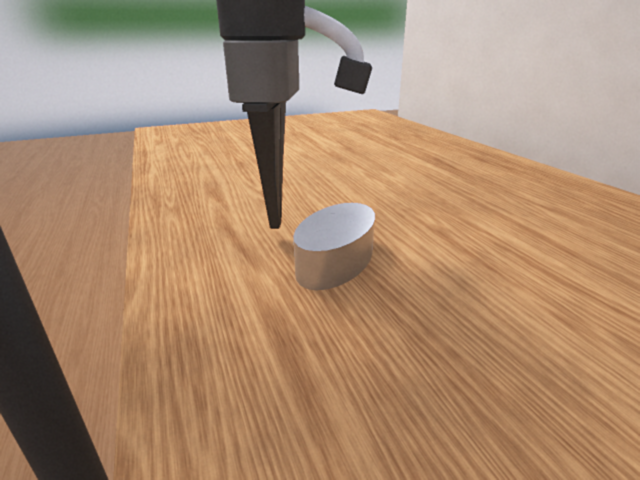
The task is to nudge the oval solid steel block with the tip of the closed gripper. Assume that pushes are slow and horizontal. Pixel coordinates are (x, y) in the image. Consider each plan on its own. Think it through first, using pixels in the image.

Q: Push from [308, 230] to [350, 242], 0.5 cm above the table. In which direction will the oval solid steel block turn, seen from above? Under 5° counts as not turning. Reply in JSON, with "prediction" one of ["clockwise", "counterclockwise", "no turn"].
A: Center of mass: [335, 242]
Looking along the push, its line passes 2.9 cm left of the center of mass.
Pushing on the left turns it clockwise.
Answer: {"prediction": "clockwise"}

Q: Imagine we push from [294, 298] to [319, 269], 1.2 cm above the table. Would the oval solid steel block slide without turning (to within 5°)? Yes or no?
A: Center of mass: [335, 242]
Looking along the push, its line passes 0.1 cm right of the center of mass.
That leaves almost no lever to turn it.
Answer: Yes

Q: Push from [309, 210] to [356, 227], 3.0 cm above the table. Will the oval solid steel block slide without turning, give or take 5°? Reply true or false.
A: Center of mass: [335, 242]
Looking along the push, its line passes 1.7 cm left of the center of mass.
Pushing on the left turns it clockwise.
Answer: false
